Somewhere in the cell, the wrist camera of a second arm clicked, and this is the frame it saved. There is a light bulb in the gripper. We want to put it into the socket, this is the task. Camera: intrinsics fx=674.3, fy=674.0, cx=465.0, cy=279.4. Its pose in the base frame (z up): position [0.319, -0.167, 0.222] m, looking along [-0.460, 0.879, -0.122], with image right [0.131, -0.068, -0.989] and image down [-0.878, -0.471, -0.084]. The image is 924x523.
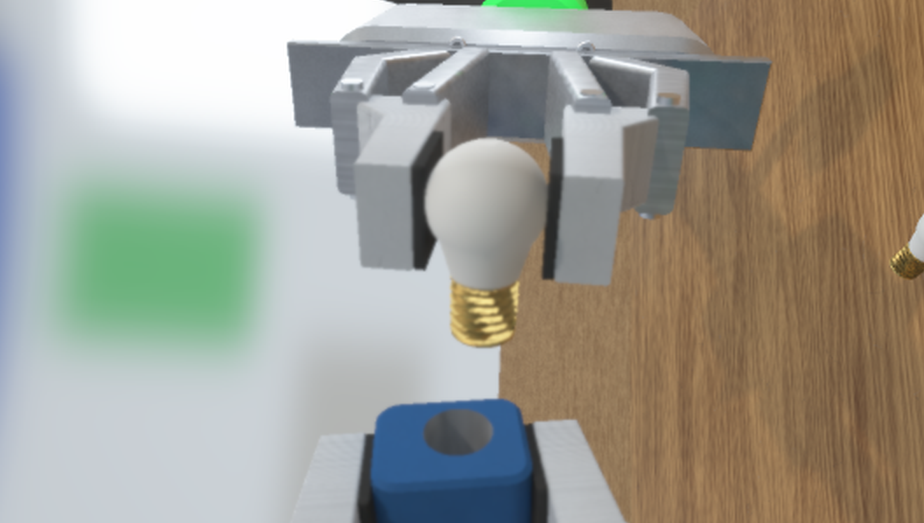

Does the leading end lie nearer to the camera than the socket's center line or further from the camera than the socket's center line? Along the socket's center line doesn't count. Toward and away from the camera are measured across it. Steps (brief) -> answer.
Leading end at [482, 330], socket at [457, 431]
Gap along the axis ≈ 18.8 mm
Pushed straight in, it lands at [484, 413]
Its miss has a component of 17.1 px further from the camera
Scale that way ≈ 3.49 px/mm
Offset = 17.1 / 3.49 = 4.9 mm
=> further

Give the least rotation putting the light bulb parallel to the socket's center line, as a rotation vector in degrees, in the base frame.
[0, -3, 1]

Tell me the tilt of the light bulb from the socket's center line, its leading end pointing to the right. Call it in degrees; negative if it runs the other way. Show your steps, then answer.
Leading end at [482, 330]
30 mm back along its center line: [488, 171]
If it were straight, that would be at [479, 170]
The difference has a component of 8.8 px to the right
At about 6.34 px/mm, that's 8.8 / 6.34 = 1.4 mm
Its rear end leans asin(1.4 / 30) = 3° that way, so its leading end points to the left
=> -3

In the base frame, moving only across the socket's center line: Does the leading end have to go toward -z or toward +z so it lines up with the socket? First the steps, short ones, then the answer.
Move to the right ≈ -5.2 mm, along [0.16, -0.05, -0.99]
Move further from the camera ≈ -4.9 mm, along [0.01, 1.00, -0.05]
z: -5.2 × -0.99 + -4.9 × -0.05 = 5.4 mm
=> +z

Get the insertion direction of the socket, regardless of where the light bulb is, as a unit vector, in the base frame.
[-0.99, 0.00, -0.16]

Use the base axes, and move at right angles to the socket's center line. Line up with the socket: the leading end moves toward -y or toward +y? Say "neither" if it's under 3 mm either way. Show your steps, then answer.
Move to the right ≈ -5.2 mm, along [0.16, -0.05, -0.99]
Move further from the camera ≈ -4.9 mm, along [0.01, 1.00, -0.05]
y: -5.2 × -0.05 + -4.9 × 1.0 = -4.6 mm
=> -y
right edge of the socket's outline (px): [492, 430]
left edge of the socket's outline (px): [423, 432]
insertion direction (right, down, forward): [0.03, 0.88, 0.47]
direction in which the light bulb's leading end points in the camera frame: [-0.01, 0.87, 0.49]
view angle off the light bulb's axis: 57°
